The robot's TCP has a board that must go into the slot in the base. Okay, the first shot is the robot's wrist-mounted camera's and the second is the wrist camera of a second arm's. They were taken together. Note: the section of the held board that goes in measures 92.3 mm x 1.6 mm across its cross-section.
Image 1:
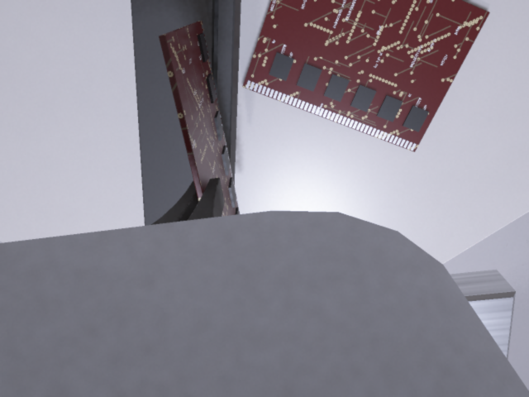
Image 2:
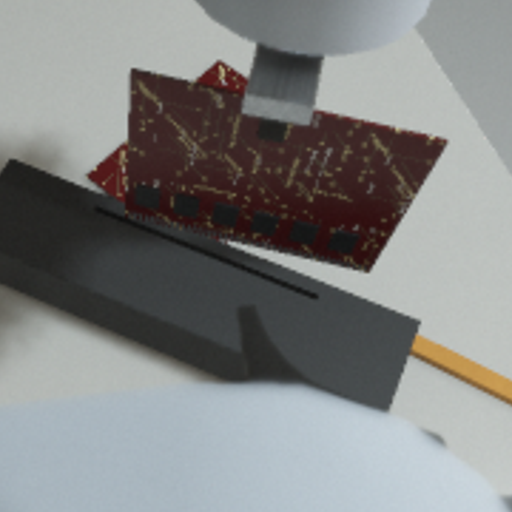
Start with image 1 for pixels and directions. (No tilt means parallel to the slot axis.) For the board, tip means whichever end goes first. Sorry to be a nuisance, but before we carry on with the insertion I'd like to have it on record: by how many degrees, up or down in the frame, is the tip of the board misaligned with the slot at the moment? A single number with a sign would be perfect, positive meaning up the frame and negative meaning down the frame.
+2°
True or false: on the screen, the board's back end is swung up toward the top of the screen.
False
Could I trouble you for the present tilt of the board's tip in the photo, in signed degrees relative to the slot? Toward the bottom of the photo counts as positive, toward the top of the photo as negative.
-2°
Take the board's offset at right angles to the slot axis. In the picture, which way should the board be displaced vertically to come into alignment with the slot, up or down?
Up
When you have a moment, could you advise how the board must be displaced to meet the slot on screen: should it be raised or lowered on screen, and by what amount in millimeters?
Raised, 15 mm
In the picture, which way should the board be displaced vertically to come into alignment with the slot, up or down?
Up
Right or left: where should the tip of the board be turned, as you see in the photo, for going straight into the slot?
right
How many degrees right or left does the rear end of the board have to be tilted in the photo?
3° left.
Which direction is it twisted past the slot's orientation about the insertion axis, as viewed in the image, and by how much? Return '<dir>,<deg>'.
counterclockwise,12
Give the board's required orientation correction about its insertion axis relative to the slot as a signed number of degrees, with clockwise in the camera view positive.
12°
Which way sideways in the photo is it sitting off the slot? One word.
right
